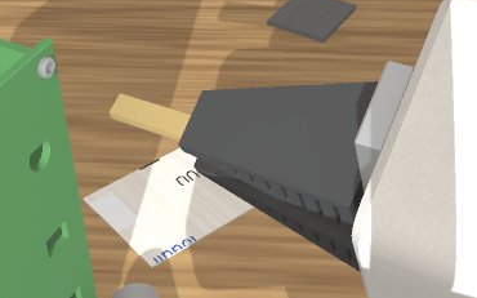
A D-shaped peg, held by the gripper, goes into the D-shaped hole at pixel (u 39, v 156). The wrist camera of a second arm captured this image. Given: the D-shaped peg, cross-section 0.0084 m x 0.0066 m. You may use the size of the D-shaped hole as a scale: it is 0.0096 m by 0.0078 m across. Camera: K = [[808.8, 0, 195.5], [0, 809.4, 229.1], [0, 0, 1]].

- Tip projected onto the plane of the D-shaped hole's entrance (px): (96, 99)
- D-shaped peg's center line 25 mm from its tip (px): (177, 125)
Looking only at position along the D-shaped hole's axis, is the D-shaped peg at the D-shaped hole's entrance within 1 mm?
No
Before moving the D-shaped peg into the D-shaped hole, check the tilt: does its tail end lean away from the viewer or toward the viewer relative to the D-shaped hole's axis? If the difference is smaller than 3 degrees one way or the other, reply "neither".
Toward
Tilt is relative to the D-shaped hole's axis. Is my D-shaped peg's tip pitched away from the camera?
Yes.
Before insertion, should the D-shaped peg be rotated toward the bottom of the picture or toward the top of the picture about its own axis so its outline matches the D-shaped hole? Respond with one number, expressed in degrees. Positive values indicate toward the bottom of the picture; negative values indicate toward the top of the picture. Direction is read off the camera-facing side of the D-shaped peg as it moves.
-30
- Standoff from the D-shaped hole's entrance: 8.4 mm
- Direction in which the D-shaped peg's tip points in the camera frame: [-0.74, -0.31, 0.59]
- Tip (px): (118, 106)
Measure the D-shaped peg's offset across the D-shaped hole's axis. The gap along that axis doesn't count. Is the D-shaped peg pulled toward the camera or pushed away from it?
pushed
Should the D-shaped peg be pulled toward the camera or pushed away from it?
pulled
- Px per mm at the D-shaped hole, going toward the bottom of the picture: 3.4
